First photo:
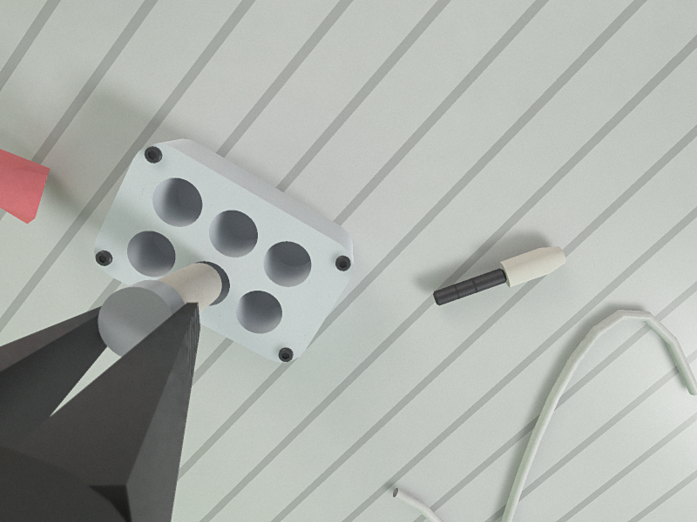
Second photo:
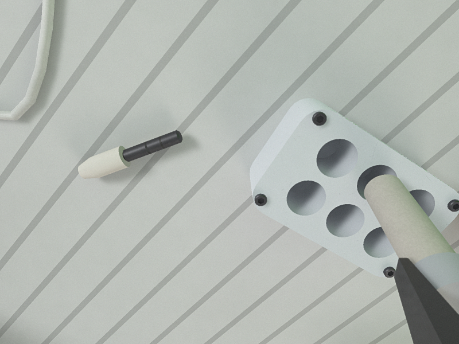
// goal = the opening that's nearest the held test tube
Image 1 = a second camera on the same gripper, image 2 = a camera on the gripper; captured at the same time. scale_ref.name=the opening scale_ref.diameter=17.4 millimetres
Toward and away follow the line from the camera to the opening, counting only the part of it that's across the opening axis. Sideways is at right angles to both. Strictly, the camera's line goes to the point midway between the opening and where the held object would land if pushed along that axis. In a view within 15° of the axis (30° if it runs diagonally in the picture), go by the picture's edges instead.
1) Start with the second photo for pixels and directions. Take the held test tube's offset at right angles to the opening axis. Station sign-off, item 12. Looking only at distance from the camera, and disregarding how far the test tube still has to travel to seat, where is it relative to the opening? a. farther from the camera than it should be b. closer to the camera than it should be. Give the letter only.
a
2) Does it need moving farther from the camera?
No.
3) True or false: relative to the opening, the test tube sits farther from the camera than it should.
True
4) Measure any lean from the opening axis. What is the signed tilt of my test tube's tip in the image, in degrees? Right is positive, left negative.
8°
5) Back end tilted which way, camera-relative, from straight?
Away from the camera.
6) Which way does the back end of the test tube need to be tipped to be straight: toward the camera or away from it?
The back end needs to be tipped toward the camera.
